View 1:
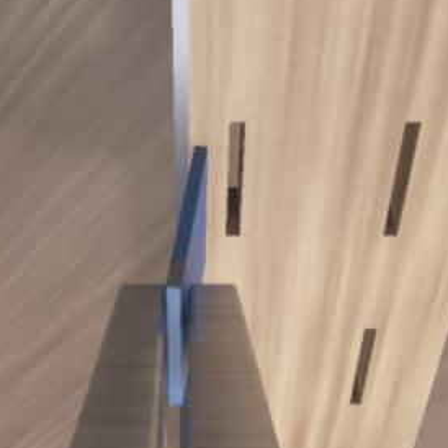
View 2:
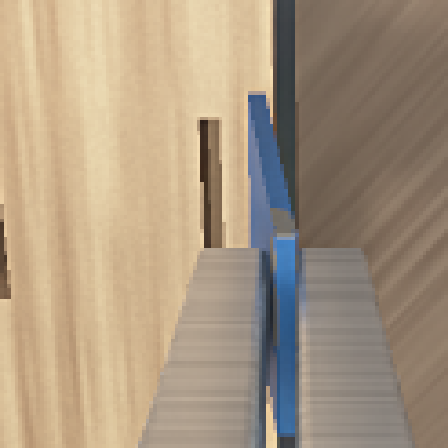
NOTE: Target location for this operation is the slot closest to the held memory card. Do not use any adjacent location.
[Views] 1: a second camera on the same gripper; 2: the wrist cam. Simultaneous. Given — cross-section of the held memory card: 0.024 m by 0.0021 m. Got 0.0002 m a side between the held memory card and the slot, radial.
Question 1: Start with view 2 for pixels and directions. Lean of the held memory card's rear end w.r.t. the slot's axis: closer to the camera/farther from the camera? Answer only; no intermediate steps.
Farther
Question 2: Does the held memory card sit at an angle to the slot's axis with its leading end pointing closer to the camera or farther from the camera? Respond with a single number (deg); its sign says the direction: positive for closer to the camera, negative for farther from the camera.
+2
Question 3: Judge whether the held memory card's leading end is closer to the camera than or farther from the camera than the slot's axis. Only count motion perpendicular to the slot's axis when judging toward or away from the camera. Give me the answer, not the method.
Closer
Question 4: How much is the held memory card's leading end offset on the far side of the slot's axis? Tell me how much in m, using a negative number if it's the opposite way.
-0.0047
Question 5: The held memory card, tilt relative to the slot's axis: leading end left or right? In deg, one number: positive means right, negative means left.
-7
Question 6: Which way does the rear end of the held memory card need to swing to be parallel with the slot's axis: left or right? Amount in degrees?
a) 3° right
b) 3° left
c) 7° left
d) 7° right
c
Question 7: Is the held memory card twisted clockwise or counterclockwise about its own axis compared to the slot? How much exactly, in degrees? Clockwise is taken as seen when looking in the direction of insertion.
0°
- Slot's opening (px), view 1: (235, 182)
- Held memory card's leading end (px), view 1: (200, 205)
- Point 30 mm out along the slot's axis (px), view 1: (242, 324)
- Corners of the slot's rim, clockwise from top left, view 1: (229, 121), (245, 121), (240, 236), (225, 236)
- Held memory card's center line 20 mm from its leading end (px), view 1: (185, 289)
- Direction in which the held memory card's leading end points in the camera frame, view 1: [0.12, -0.65, 0.75]
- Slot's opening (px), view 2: (212, 211)
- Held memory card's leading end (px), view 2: (257, 183)
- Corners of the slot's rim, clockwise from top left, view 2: (198, 118), (219, 118), (225, 297), (205, 297)
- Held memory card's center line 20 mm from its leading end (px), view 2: (274, 274)
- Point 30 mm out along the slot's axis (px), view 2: (193, 346)
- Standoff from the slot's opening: 0.0009 m
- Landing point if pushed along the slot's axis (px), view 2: (257, 180)
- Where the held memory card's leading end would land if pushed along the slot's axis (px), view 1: (200, 201)
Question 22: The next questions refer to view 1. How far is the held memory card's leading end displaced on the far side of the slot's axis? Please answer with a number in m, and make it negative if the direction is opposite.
+0.0039
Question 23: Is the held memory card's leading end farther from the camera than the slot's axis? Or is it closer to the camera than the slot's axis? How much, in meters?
0.0039 m farther
